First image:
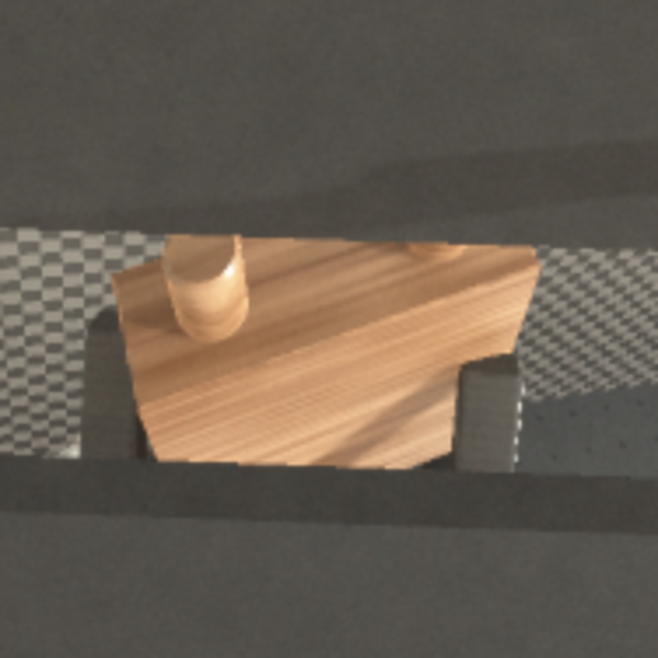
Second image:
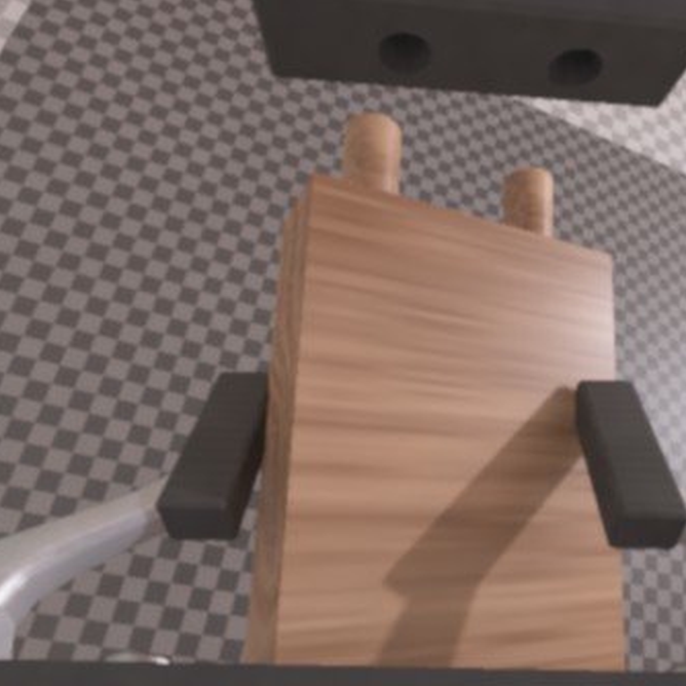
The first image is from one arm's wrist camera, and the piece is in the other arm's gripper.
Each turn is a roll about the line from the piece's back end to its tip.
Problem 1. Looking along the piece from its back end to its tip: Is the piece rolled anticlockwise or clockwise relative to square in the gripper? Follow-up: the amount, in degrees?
Clockwise, 26.4 deg

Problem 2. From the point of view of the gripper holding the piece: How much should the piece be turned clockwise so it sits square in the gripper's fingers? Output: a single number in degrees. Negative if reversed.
-26.4

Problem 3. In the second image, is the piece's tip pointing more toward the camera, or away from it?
Away
